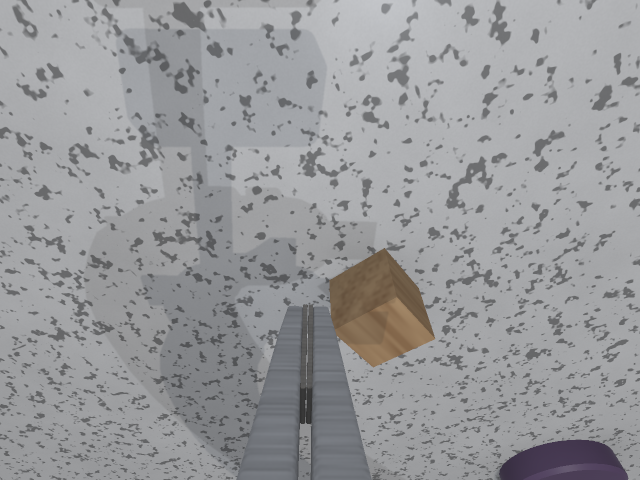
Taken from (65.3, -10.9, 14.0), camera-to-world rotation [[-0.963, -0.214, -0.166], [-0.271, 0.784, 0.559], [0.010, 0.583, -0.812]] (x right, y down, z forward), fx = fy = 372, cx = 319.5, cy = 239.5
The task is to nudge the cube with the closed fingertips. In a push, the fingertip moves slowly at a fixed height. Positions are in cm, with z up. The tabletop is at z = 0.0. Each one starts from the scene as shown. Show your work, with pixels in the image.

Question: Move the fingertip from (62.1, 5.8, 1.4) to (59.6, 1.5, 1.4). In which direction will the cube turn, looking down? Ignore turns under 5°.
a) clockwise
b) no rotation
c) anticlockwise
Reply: Center of mass: (378, 307)
Path: (290, 359) to (361, 314)
The line of the push goes through the center of mass.
That leaves almost no lever to turn it.
Answer: b

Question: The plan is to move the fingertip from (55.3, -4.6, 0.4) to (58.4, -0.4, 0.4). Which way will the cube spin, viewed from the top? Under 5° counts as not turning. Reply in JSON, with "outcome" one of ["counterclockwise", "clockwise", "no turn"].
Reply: Center of mass: (378, 307)
Path: (497, 221) to (395, 277)
Looking along the push, its line passes 0.1 cm right of the center of mass.
That leaves almost no lever to turn it.
Answer: {"outcome": "no turn"}

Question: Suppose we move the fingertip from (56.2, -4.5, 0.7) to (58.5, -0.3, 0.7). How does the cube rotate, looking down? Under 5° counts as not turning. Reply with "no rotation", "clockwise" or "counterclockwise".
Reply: Center of mass: (378, 307)
Path: (483, 222) to (393, 282)
The line of the push goes through the center of mass.
That leaves almost no lever to turn it.
Answer: no rotation

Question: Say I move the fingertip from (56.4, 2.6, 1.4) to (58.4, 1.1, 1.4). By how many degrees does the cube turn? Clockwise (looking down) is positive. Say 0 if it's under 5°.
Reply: Center of mass: (378, 307)
Path: (412, 339) to (387, 313)
The line of the push goes through the center of mass.
That leaves almost no lever to turn it.
Answer: 0
